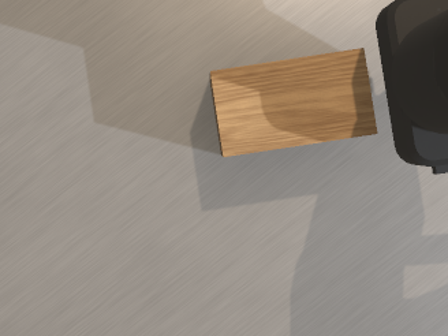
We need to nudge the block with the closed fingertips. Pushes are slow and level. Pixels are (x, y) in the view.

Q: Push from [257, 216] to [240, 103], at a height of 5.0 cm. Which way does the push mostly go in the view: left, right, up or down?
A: up

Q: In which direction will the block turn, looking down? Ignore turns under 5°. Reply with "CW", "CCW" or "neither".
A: CW
